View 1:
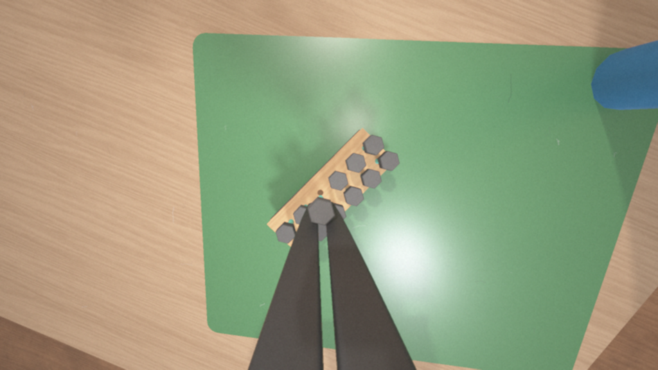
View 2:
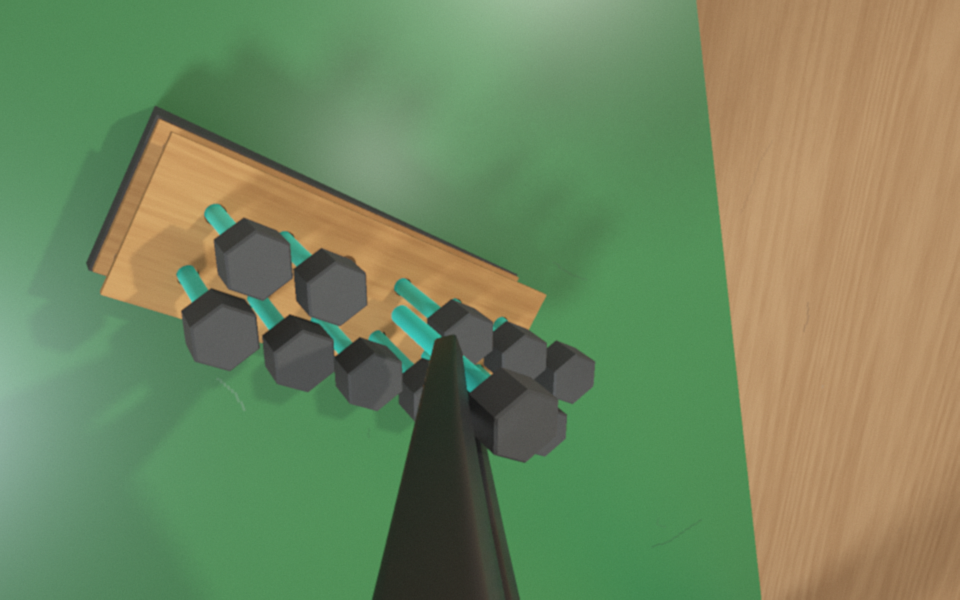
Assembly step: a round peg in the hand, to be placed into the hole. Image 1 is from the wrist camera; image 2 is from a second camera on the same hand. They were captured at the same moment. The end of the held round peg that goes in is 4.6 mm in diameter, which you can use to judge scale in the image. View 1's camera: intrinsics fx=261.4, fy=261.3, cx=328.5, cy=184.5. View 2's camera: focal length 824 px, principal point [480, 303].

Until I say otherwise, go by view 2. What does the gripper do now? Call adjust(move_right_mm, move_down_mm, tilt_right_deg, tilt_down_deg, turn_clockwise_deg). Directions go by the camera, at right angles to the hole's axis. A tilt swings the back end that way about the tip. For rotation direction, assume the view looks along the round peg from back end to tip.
adjust(0.2, -0.1, 0, 0, 0)
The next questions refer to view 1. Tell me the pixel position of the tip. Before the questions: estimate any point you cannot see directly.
[320, 198]
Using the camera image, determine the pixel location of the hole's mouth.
[320, 192]
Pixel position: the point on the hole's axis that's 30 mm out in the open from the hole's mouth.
[320, 197]
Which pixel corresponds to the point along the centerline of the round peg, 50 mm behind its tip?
[321, 210]
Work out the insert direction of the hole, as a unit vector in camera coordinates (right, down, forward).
[-0.04, -0.08, 1.00]
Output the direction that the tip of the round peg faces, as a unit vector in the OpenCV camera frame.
[-0.04, -0.08, 1.00]
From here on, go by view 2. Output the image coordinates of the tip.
[399, 313]
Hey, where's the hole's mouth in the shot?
[346, 265]
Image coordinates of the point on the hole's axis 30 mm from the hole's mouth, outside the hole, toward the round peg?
[391, 305]
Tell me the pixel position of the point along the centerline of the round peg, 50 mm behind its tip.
[510, 412]
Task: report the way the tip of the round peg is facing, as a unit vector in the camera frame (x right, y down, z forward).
[-0.48, -0.35, 0.80]
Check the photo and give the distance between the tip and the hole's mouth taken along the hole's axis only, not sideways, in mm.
35 mm
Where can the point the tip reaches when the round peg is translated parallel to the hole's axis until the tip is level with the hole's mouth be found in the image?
[346, 265]
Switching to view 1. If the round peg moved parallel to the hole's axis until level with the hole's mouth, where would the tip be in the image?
[320, 192]
